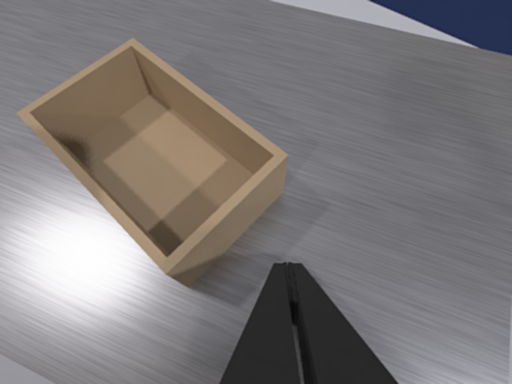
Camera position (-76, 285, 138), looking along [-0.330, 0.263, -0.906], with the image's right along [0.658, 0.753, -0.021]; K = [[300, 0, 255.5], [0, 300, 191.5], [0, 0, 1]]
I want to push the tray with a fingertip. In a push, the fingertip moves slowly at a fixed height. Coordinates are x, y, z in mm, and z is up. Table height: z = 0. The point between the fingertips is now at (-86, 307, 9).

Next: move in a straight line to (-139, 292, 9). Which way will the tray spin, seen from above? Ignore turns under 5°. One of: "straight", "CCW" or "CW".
CW

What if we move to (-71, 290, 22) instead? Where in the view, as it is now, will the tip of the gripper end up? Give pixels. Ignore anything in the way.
(283, 333)
